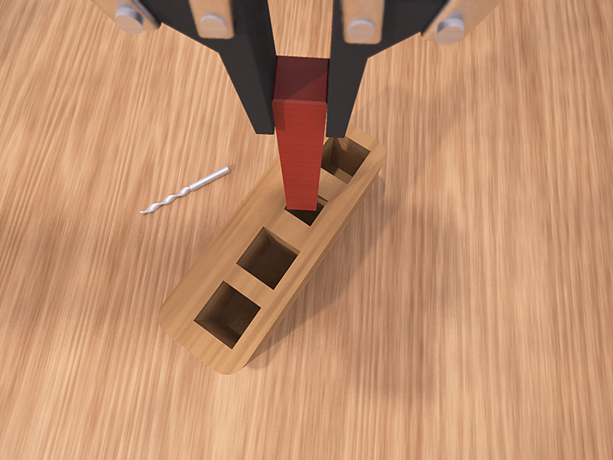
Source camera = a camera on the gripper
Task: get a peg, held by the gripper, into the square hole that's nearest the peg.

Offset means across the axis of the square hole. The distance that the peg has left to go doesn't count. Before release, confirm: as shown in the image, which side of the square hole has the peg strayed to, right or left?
Left

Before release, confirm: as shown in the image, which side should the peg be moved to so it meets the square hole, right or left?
Right

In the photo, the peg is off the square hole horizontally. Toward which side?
The left side

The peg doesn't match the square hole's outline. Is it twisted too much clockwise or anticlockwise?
anticlockwise

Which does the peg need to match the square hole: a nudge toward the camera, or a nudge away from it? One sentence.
It needs a nudge toward the camera.
